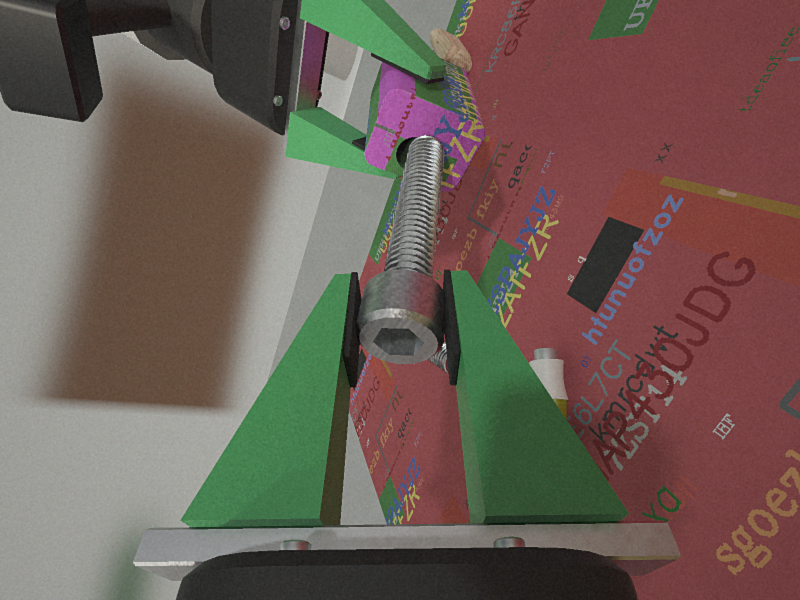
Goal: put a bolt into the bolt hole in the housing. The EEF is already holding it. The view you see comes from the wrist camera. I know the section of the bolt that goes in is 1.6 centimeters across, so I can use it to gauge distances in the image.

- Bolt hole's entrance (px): (414, 154)
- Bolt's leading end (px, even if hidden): (426, 151)
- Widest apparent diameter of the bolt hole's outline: 37 px
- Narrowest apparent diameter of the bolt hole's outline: 35 px
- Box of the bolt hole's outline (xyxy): [396, 136, 433, 171]
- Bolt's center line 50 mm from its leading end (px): (415, 223)
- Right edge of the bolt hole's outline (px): (433, 152)
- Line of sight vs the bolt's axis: 29°
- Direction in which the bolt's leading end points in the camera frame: [0.12, -0.75, 0.65]
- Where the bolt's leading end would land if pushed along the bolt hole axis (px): (426, 149)
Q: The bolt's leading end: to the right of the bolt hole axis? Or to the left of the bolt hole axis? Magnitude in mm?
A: Right, 5.3 mm
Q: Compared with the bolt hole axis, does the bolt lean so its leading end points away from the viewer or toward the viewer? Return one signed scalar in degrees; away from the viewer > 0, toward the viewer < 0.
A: -1
